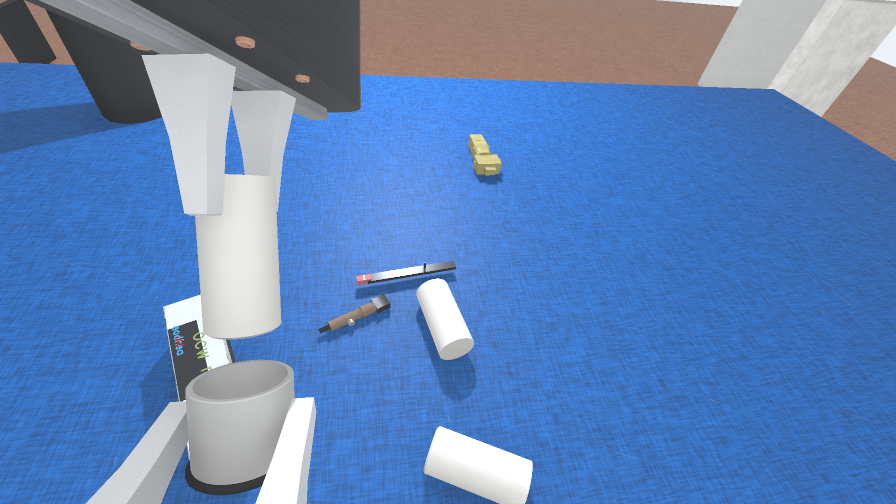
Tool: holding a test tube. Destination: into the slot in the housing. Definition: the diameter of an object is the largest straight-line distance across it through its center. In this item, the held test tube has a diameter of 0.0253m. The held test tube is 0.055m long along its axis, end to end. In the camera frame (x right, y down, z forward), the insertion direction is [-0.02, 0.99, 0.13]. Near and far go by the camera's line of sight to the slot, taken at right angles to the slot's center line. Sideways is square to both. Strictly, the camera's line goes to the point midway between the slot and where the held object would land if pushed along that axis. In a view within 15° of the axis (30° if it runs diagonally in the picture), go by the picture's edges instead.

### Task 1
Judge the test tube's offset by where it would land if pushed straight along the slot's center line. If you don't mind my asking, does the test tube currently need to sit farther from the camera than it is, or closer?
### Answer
closer
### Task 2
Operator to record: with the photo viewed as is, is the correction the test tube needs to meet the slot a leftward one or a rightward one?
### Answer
Leftward
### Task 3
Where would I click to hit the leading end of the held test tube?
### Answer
(243, 328)
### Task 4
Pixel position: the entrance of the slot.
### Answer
(242, 378)
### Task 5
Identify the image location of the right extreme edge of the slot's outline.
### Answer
(287, 370)
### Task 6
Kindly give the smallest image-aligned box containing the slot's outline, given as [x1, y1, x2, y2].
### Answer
[192, 361, 287, 399]
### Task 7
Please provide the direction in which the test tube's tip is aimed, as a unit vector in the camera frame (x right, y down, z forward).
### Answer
[-0.01, 0.99, 0.13]
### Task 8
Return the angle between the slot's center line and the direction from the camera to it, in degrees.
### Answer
67.0
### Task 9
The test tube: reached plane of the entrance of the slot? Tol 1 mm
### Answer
No
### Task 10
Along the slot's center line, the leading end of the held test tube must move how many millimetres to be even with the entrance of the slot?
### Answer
10.4 mm
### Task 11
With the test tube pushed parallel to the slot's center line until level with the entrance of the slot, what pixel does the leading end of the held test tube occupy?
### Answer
(245, 356)
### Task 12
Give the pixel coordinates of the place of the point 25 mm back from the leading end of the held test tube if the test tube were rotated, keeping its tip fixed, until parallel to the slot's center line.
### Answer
(240, 261)
